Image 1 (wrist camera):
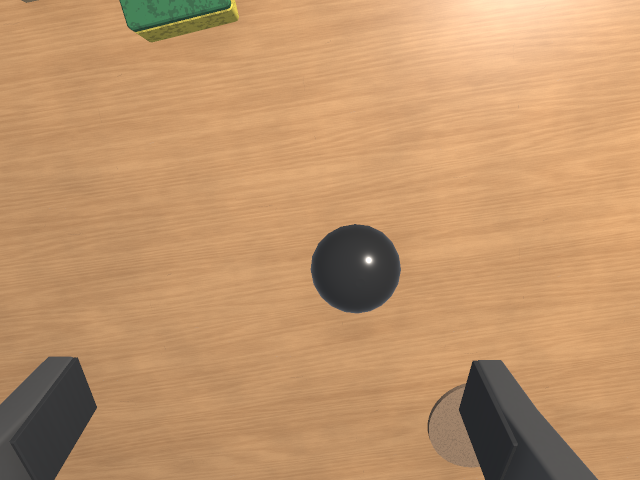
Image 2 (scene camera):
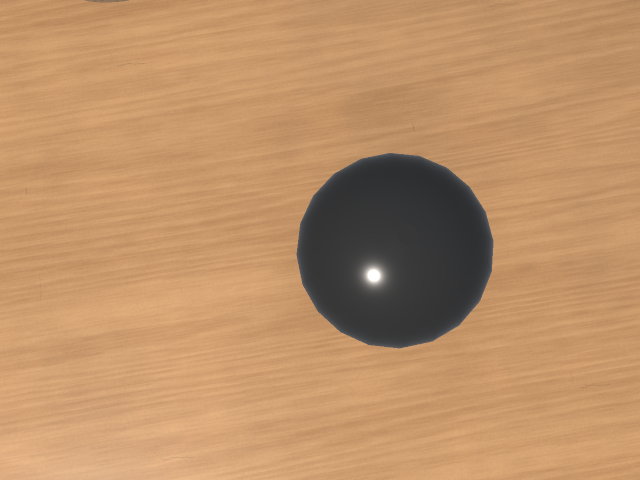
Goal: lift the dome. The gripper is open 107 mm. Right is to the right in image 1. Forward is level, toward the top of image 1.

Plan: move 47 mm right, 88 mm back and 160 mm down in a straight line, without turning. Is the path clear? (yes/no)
yes
